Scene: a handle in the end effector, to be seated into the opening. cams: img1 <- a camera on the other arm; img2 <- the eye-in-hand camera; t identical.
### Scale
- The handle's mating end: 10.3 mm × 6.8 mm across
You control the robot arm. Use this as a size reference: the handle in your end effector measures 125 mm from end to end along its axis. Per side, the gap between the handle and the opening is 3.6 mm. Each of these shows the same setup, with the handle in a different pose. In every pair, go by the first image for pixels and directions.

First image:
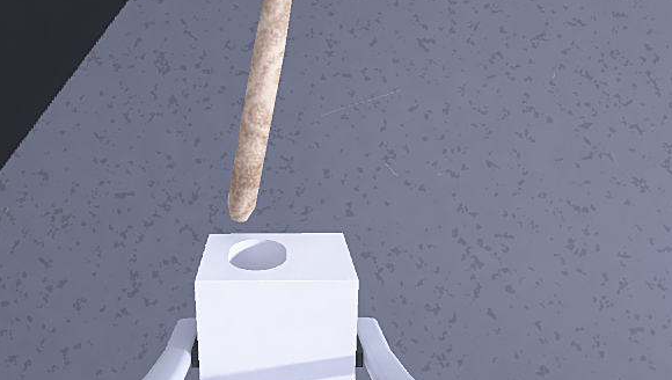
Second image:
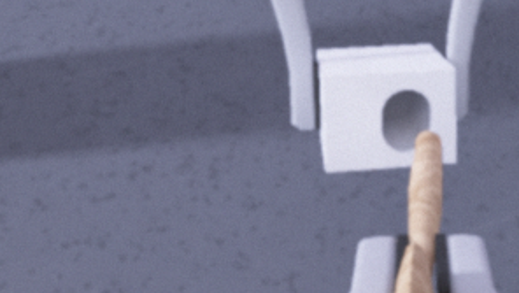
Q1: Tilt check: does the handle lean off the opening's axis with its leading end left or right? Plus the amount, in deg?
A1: Left, 11 deg
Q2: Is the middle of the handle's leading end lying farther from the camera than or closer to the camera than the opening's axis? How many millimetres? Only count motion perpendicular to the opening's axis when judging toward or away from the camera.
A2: Farther, 5.2 mm
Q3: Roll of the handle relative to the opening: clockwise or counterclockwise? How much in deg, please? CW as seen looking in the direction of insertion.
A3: 0 deg
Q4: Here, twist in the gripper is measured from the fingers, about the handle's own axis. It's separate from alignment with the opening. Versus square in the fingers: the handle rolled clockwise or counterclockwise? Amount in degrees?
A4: 0 deg
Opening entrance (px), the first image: [257, 253]

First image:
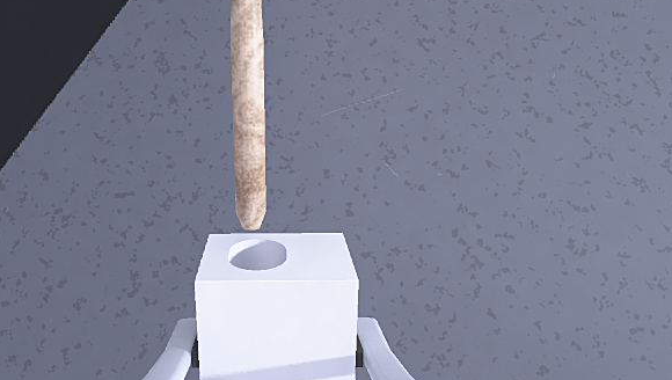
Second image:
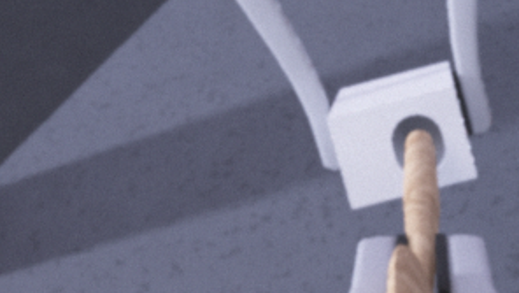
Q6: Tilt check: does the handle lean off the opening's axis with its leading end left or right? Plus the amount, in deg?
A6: 0 deg
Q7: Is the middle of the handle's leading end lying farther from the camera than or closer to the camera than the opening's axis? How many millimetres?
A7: Closer, 2.0 mm
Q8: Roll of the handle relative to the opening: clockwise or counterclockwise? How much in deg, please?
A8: 0 deg
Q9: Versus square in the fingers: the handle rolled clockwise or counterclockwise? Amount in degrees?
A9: Counterclockwise, 14 deg
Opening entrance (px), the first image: [257, 253]

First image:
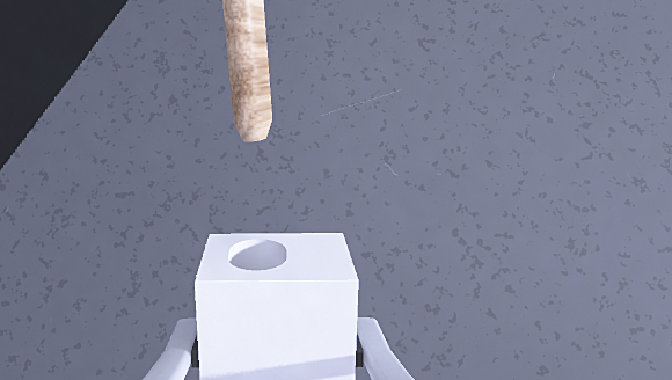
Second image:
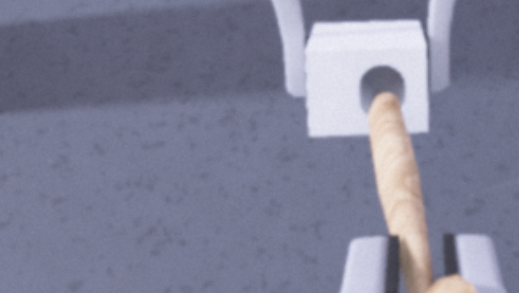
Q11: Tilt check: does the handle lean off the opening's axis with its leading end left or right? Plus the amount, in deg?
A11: Right, 3 deg
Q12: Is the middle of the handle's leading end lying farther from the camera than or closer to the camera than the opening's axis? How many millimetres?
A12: Closer, 5.6 mm
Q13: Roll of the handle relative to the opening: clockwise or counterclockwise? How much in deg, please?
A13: Clockwise, 24 deg
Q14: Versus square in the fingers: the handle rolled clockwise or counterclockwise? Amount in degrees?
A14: Clockwise, 24 deg
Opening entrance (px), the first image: [257, 253]

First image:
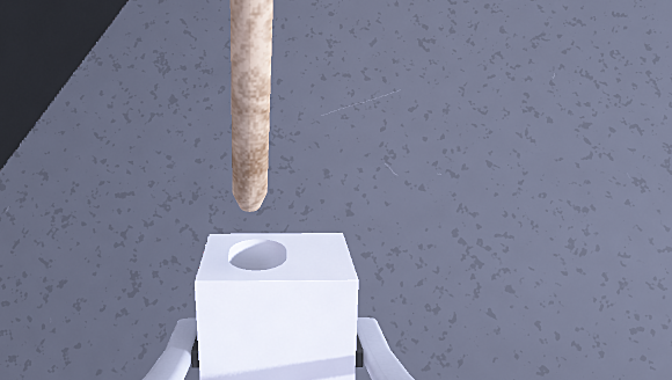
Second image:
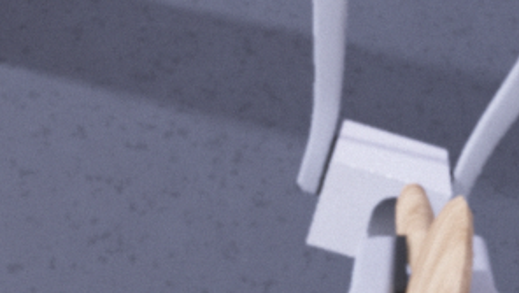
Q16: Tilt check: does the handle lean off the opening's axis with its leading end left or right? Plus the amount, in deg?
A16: Left, 2 deg
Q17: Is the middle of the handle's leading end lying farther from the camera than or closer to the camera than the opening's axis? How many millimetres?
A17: Closer, 16.0 mm
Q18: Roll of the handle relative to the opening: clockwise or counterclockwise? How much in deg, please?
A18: 0 deg
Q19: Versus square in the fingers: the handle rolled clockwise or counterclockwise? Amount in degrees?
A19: Clockwise, 19 deg
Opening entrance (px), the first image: [257, 253]

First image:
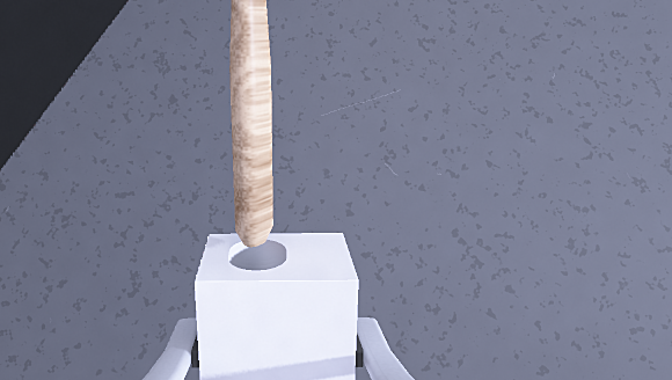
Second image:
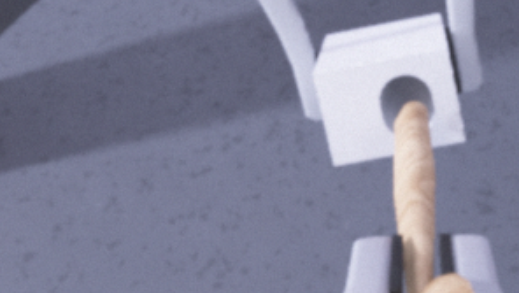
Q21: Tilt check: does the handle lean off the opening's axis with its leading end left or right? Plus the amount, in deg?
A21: 0 deg
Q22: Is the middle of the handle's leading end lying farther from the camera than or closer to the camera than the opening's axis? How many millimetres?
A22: Farther, 1.6 mm
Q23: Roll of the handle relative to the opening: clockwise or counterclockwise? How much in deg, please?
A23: Clockwise, 41 deg
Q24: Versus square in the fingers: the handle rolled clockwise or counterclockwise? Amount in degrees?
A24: Clockwise, 31 deg
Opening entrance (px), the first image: [257, 253]
